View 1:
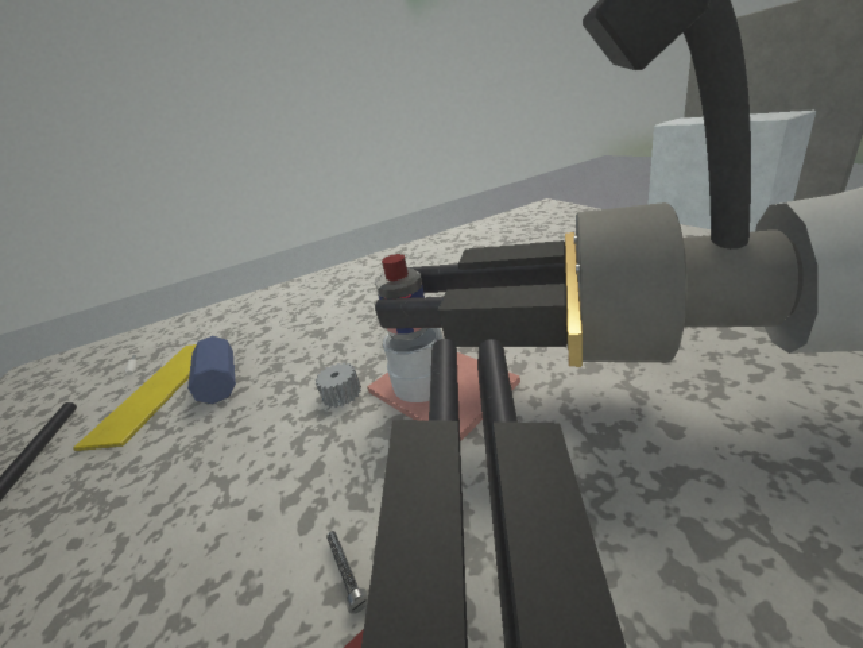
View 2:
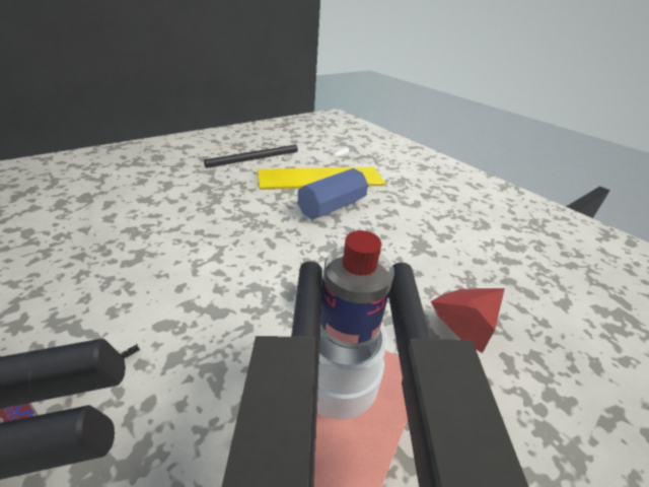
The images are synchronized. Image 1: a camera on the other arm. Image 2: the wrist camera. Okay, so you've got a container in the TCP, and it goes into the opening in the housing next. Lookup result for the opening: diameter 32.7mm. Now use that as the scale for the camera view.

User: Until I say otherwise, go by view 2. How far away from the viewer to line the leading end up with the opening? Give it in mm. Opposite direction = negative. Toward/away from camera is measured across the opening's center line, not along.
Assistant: -1.7
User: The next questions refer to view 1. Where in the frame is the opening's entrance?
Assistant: (411, 336)
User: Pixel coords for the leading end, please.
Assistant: (409, 329)
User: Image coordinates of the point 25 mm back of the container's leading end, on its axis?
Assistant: (401, 297)
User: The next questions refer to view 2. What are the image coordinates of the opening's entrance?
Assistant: (345, 333)
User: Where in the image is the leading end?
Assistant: (349, 325)
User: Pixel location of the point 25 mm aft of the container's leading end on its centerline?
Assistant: (355, 289)
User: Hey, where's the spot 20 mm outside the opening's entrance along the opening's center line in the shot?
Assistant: (349, 304)
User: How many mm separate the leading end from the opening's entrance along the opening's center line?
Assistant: 4.3 mm
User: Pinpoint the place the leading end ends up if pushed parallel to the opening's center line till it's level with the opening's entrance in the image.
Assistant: (348, 331)
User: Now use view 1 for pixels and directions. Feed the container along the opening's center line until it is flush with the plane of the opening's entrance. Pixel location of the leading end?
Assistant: (410, 335)
